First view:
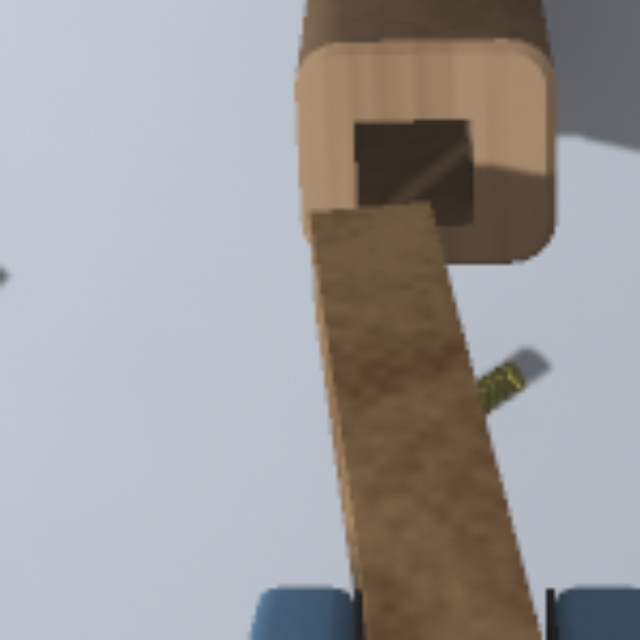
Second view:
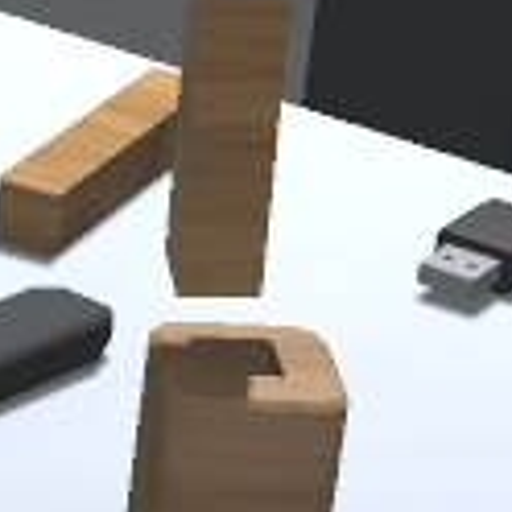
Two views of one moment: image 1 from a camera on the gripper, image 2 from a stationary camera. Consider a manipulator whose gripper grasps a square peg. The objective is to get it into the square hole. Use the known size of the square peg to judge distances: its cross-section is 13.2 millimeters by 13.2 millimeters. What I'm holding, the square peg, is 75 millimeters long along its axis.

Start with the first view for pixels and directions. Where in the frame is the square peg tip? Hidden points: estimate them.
[371, 255]
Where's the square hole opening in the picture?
[414, 173]
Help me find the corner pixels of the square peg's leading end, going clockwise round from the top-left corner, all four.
[314, 213], [424, 204], [427, 297], [319, 306]
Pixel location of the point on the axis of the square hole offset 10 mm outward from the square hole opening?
[414, 215]
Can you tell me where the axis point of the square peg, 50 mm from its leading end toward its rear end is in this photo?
[433, 574]
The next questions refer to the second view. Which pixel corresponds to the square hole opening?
[236, 356]
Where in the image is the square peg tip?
[212, 276]
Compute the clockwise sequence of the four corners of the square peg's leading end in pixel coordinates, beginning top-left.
[168, 256], [245, 256], [257, 297], [179, 297]
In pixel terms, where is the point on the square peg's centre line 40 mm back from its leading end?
[234, 47]
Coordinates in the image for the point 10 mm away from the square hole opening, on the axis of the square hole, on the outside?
[244, 297]
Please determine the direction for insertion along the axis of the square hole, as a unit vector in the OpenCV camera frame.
[-0.16, 0.90, 0.40]
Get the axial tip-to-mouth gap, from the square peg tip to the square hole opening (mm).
11.1 mm
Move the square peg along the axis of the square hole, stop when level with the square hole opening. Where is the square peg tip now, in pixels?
[204, 341]
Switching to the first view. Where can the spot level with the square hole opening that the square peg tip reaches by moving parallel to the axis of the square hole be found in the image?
[373, 207]
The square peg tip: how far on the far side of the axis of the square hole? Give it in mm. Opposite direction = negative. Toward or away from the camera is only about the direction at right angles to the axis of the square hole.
4.5
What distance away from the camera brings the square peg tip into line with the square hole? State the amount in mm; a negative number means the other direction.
-4.5
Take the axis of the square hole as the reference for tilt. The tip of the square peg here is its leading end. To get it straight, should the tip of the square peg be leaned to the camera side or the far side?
Lean it 3° to the far side.
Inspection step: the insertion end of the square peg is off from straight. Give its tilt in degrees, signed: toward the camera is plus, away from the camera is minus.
3°
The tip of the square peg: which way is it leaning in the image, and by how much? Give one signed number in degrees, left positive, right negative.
7°
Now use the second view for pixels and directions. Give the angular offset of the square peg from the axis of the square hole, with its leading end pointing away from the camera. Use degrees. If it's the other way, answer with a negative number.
8
